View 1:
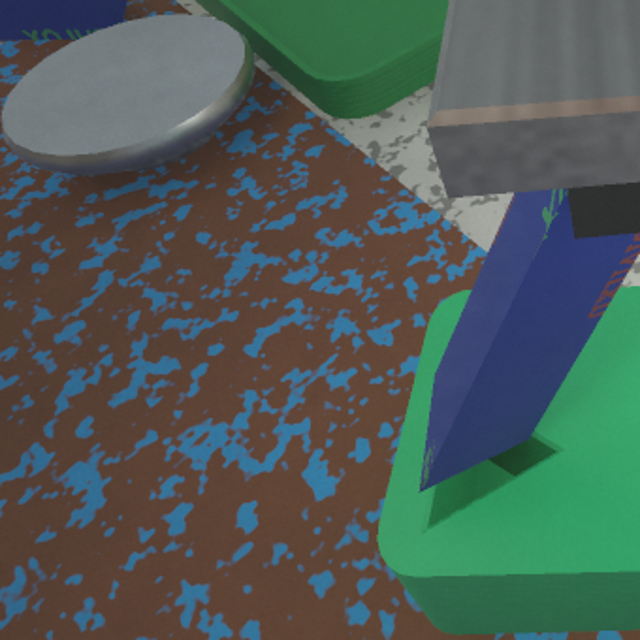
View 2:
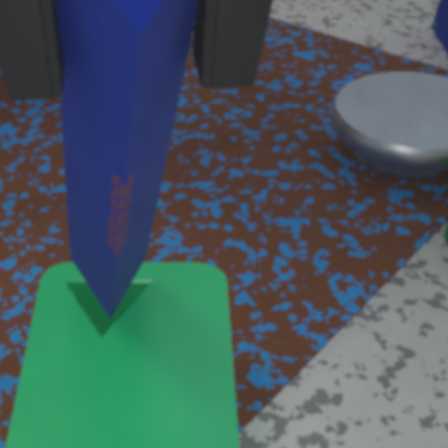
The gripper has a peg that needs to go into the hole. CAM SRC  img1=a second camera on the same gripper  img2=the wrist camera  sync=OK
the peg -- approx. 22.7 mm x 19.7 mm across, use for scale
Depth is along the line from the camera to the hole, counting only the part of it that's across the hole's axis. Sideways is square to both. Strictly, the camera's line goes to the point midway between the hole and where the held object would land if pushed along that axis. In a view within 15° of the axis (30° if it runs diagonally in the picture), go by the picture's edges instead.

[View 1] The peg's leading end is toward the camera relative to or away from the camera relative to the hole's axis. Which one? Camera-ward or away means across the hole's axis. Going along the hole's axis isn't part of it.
away

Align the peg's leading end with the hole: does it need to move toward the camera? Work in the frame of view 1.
yes

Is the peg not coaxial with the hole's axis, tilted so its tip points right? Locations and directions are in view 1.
no

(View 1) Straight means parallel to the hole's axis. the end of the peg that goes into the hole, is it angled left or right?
left

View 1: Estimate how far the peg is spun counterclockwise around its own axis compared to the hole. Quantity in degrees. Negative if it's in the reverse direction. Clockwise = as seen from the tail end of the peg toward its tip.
6
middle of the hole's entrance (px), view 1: (480, 451)
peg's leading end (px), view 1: (462, 433)
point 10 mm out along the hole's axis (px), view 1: (471, 428)
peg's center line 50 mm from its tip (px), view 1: (546, 266)
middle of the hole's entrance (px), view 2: (105, 297)
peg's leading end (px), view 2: (109, 277)
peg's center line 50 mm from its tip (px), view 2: (117, 181)
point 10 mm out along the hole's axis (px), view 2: (103, 272)
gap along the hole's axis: 5.5 mm
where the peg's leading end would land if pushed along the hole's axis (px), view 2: (110, 291)
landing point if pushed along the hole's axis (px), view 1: (467, 445)

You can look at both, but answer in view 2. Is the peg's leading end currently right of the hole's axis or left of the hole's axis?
right

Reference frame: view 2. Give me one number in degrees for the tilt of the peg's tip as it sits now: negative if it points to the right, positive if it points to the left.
+4°

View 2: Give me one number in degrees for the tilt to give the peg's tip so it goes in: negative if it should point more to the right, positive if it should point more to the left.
-4°
